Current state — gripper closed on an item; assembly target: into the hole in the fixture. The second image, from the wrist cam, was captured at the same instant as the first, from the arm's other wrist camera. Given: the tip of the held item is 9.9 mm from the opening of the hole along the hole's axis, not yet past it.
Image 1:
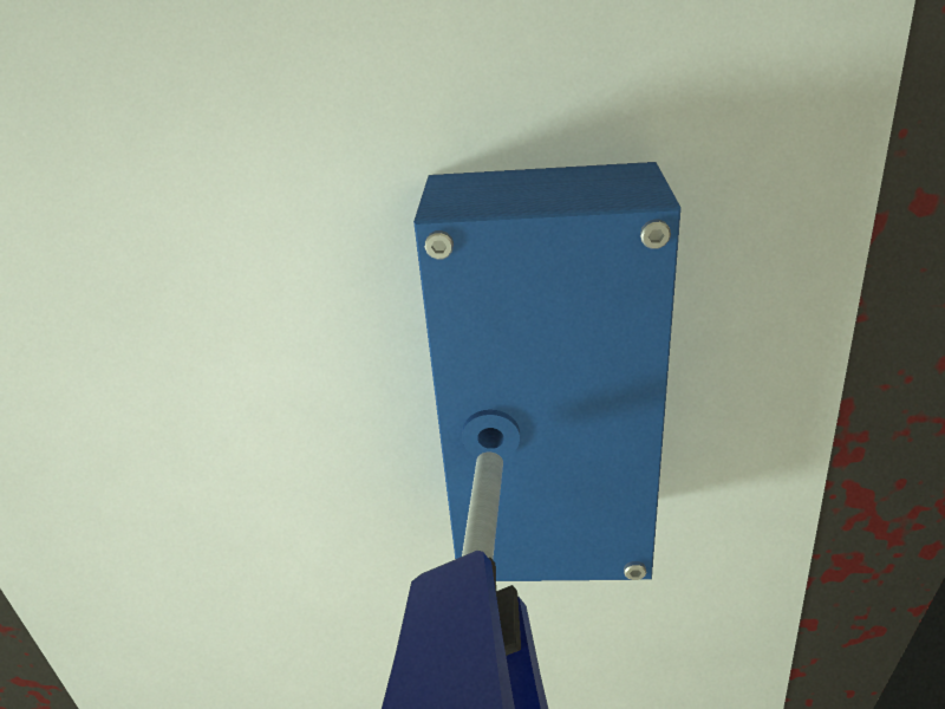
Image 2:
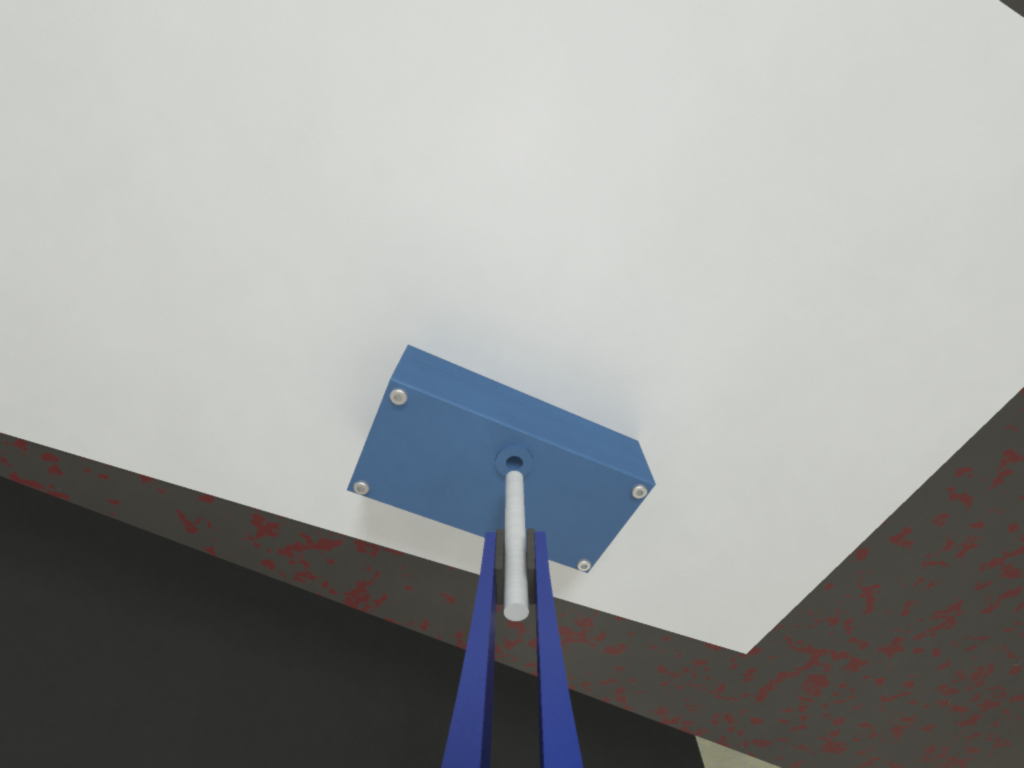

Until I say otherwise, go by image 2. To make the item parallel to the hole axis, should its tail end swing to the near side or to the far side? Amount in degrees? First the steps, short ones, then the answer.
Leading end at (514, 478)
50 mm back along its center line: (515, 574)
If it were straight, that would be at (514, 581)
The difference has a component of 7.1 px to the near side
At about 2.34 px/mm, that's 7.1 / 2.34 = 3.0 mm
Its tail end leans asin(3.0 / 50) = 3° that way, so its leading end points to the far side
So: far side, 3°
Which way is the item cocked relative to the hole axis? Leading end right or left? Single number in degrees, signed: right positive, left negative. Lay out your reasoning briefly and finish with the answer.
Leading end at (514, 478)
50 mm back along its center line: (515, 574)
If it were straight, that would be at (514, 581)
The difference has a component of 1.7 px right
At about 3.33 px/mm, that's 1.7 / 3.33 = 0.5 mm
Its tail end leans asin(0.5 / 50) = 1° that way, so its leading end points left
So: -1
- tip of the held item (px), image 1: (489, 462)
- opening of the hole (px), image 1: (490, 438)
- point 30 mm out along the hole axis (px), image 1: (487, 519)
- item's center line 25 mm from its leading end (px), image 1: (480, 535)
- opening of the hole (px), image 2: (514, 463)
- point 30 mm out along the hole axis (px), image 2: (514, 513)
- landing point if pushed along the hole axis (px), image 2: (514, 463)
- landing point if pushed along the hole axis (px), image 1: (491, 438)
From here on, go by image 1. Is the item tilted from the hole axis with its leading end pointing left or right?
right
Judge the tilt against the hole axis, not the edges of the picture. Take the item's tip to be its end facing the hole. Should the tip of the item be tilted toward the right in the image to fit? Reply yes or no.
no
